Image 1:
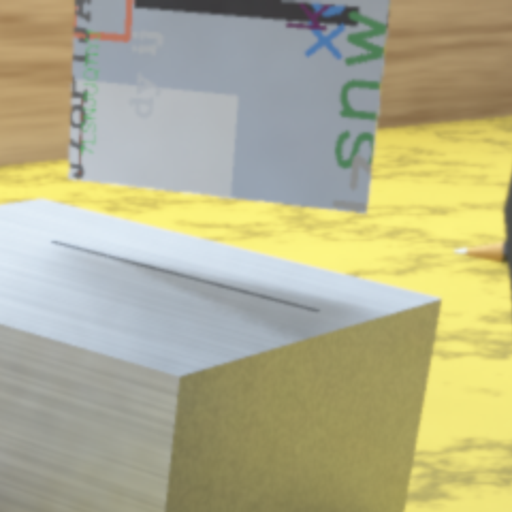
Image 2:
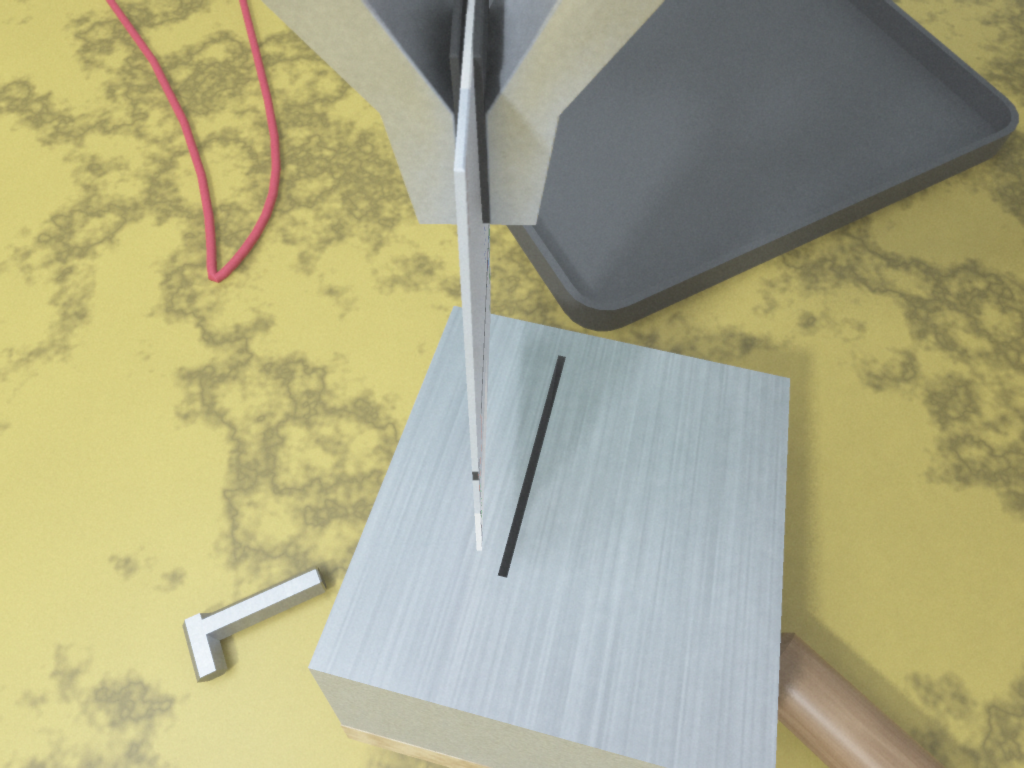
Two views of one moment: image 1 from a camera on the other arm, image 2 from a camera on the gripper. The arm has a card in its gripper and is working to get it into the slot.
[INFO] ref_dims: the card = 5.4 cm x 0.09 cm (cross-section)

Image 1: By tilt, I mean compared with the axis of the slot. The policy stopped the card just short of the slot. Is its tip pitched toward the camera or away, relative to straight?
Its tip is pitched toward the camera.

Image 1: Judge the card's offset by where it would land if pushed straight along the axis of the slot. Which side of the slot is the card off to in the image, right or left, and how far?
Right, 4 mm

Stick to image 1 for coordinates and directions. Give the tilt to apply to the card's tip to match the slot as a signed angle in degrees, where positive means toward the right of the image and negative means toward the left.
-3°

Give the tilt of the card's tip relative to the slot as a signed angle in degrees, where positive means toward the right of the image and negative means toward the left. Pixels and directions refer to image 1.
+3°

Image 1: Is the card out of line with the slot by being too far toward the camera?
No

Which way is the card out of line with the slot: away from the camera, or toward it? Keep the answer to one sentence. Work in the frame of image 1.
It is out of line away from the camera.

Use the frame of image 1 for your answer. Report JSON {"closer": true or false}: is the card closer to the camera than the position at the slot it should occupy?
{"closer": false}
